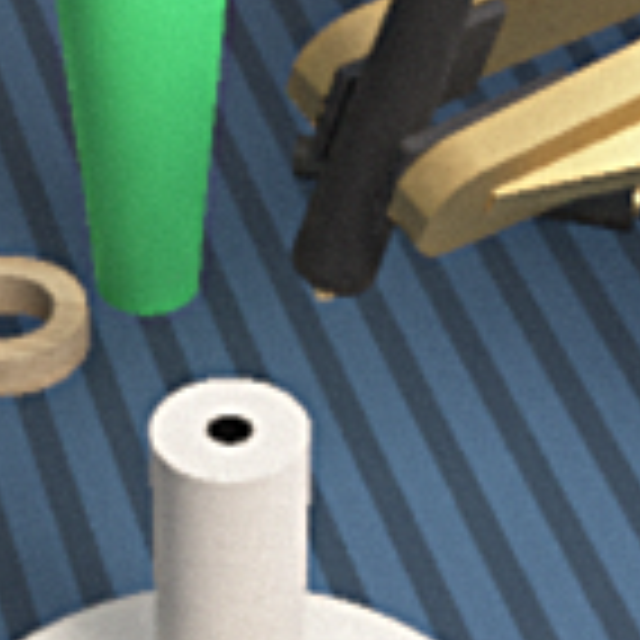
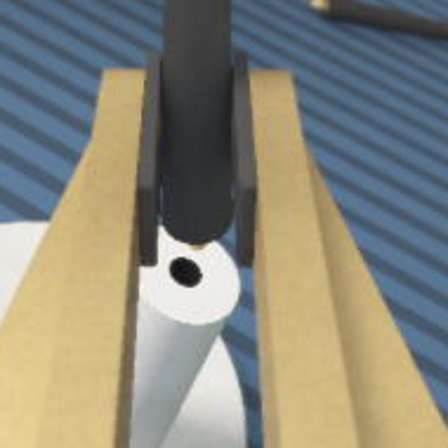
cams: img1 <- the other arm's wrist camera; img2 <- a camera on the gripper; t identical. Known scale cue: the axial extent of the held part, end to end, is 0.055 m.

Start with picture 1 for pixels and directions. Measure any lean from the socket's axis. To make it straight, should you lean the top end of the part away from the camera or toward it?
away
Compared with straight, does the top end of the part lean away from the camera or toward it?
toward
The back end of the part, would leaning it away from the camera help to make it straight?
Yes
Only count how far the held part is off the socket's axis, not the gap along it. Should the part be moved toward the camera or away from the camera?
toward the camera
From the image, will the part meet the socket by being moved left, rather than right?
Yes
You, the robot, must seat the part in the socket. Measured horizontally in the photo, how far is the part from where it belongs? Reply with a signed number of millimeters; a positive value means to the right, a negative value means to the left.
+9.4 mm
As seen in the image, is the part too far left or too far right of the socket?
Too far right
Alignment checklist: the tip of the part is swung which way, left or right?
left
